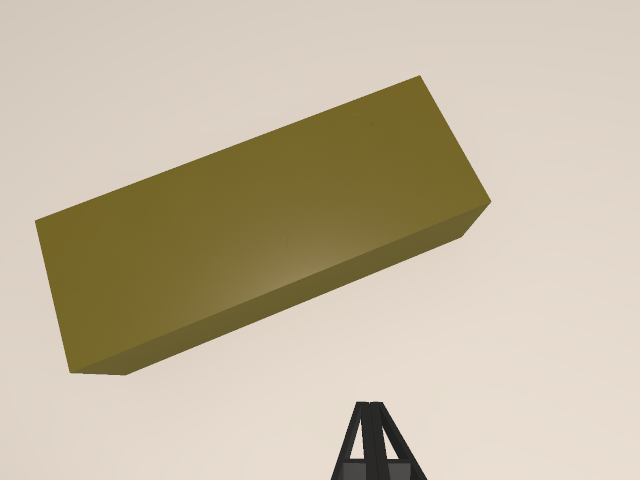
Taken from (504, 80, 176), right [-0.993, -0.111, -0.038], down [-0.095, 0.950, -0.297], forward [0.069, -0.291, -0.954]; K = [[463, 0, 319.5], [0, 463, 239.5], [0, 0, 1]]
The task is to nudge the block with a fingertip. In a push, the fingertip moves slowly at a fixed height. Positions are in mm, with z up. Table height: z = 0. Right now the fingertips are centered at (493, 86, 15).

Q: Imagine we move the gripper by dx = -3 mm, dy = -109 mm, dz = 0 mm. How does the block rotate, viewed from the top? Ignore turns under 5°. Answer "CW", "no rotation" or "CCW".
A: CCW

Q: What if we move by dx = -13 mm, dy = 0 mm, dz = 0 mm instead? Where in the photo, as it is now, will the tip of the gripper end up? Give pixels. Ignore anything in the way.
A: (410, 413)
